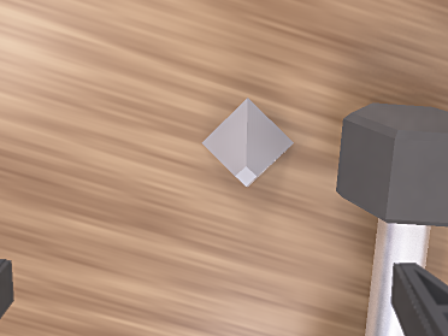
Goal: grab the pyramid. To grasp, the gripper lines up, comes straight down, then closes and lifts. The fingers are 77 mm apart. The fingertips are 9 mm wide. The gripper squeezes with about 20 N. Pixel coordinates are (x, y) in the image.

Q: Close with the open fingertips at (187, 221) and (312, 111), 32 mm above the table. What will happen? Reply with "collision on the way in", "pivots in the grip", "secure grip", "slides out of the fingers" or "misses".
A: secure grip
